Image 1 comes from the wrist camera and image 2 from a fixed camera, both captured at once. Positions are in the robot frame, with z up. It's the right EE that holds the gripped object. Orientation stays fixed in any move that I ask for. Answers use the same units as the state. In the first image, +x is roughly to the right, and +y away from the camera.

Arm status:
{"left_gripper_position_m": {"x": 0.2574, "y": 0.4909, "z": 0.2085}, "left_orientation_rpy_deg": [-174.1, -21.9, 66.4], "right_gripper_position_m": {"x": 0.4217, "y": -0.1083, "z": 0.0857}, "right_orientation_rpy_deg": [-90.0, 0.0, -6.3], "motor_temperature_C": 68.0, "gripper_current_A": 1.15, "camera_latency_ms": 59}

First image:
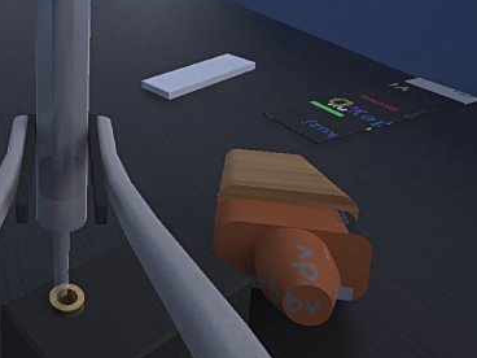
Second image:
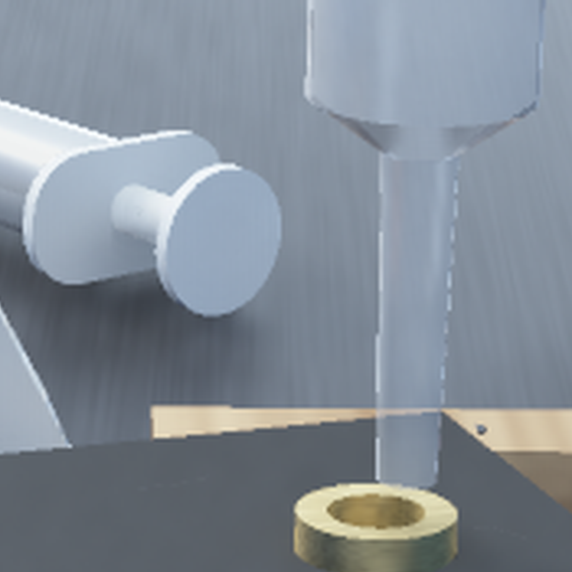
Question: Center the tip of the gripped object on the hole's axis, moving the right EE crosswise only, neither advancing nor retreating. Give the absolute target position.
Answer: {"x": 0.4233, "y": -0.1081, "z": 0.0857}

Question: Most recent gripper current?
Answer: 1.15 A
